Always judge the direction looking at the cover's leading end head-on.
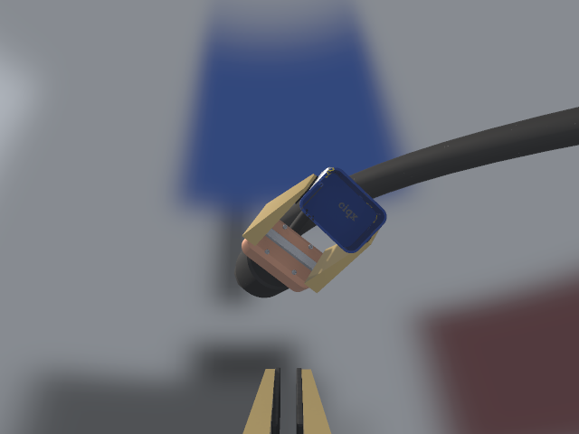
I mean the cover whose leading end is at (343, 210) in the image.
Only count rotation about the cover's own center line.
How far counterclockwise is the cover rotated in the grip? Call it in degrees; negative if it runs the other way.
-6
